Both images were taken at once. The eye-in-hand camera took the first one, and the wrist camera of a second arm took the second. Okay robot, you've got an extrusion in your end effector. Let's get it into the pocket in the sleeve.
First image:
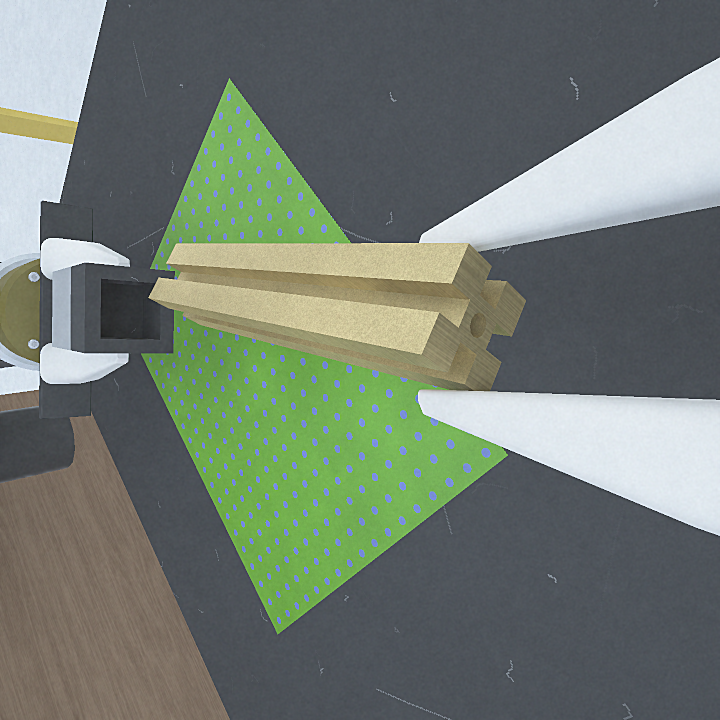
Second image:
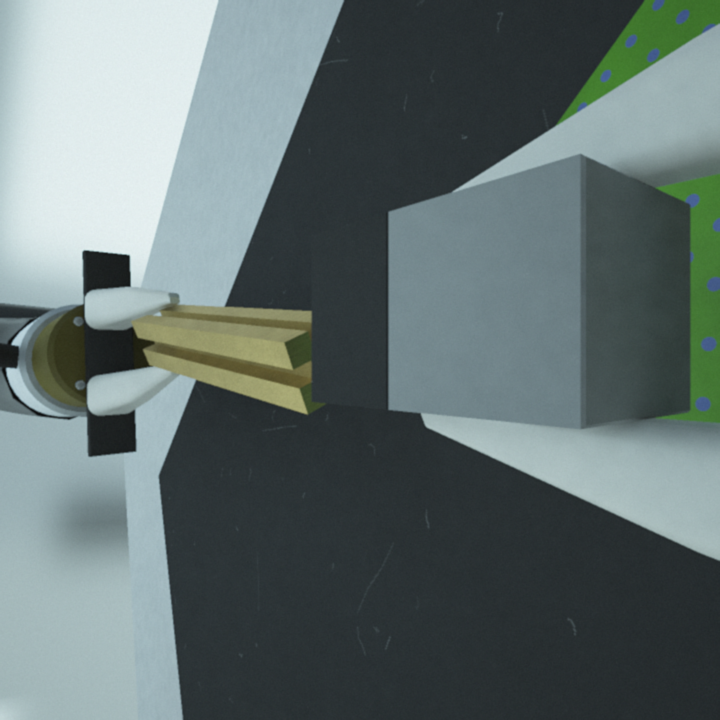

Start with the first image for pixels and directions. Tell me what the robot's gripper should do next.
Tilt the extrusion's tail end 6 degrees toward the top of the picture, pivoting on its leading end. Roll it 24 degrees counterclockwise, as seen from its tail end. Shift the extrusion 7 mm toward the bottom of the picture and 10 mm to the near side. Then guide it straight in.

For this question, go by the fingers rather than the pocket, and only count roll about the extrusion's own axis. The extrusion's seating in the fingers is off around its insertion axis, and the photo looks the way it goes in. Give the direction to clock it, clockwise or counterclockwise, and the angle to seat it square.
counterclockwise, 23°

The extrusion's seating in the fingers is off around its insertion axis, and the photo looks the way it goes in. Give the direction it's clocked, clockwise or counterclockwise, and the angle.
clockwise, 23°
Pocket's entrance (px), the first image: [131, 310]
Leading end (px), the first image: [188, 285]
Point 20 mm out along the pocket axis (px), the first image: [150, 309]
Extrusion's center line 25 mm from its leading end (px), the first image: [222, 290]
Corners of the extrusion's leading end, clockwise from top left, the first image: [176, 243], [226, 273], [200, 325], [148, 297]
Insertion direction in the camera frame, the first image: [-0.64, -0.06, 0.77]
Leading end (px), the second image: [327, 363]
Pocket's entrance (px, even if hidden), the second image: [374, 322]
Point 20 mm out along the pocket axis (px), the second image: [318, 326]
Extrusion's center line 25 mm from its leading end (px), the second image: [277, 354]
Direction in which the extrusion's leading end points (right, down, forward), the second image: [0.63, 0.10, -0.77]
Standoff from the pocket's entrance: 29 mm
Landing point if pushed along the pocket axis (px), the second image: [406, 363]
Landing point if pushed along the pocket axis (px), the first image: [157, 288]
